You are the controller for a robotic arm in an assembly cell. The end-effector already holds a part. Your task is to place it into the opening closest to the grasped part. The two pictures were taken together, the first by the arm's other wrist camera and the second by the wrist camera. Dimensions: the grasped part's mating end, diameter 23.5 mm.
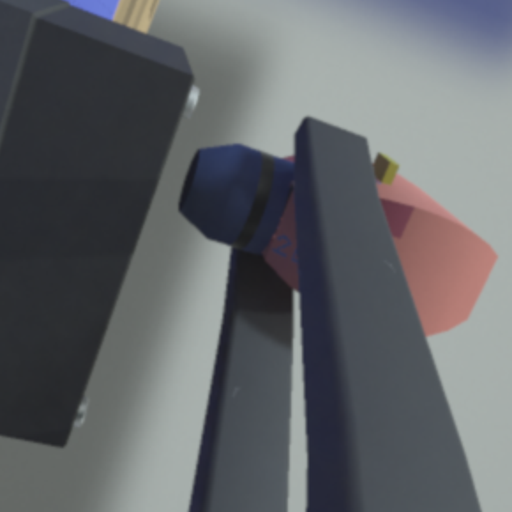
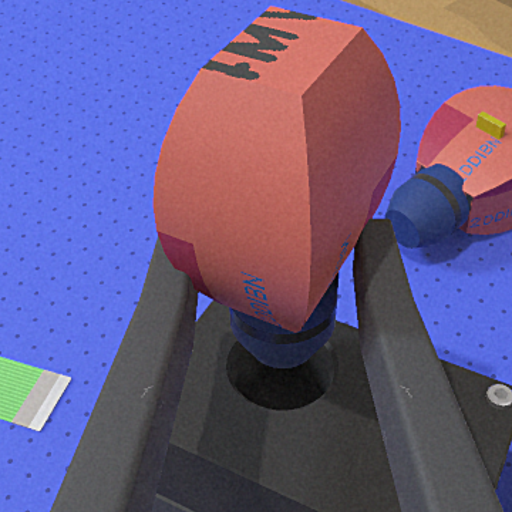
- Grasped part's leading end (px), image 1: [188, 180]
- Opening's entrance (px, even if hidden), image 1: [151, 165]
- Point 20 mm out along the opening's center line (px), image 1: [233, 192]
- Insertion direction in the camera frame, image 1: [-0.91, -0.30, -0.29]
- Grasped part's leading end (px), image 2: [282, 342]
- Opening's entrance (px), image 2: [282, 364]
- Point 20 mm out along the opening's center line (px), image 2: [282, 307]
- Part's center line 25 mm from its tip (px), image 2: [283, 264]
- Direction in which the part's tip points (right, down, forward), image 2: [0.00, 0.72, 0.69]
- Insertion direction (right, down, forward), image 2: [0.00, 0.72, 0.69]
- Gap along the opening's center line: 9.0 mm
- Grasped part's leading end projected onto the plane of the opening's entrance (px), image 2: [282, 366]
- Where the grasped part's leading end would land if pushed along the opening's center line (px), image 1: [150, 167]
